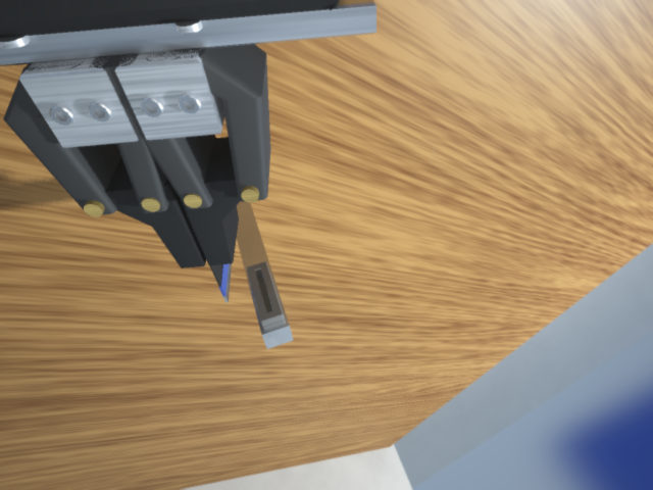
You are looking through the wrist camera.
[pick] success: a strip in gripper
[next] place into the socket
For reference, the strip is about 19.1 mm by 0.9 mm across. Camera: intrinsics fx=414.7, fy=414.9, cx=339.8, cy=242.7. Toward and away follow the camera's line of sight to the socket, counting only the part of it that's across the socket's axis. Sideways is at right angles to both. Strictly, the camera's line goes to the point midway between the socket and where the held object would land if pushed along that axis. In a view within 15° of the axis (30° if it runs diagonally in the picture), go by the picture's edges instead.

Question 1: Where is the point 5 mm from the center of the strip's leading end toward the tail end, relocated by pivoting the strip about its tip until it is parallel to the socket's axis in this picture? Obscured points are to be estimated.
(225, 273)

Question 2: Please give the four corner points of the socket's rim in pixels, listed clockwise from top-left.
(255, 270), (260, 268), (272, 310), (267, 312)

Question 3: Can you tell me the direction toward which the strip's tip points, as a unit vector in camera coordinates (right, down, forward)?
[0.04, 0.65, 0.76]

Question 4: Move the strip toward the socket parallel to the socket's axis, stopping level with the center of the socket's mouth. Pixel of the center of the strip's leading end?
(228, 281)

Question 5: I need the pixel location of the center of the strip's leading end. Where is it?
(228, 281)

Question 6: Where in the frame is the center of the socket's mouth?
(263, 289)

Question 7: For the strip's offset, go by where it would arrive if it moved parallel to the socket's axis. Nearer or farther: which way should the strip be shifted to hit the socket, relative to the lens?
Nearer

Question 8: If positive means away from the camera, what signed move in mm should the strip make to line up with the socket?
-9.4 mm

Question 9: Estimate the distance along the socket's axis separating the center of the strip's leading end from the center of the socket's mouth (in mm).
0.1 mm

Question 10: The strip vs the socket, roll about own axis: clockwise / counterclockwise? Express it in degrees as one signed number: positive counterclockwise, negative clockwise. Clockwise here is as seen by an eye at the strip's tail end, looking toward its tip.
-13.7

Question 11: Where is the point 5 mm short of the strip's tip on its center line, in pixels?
(225, 273)

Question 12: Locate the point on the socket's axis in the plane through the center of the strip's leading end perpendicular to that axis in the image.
(263, 289)

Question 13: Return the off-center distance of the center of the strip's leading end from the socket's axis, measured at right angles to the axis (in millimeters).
14.4 mm
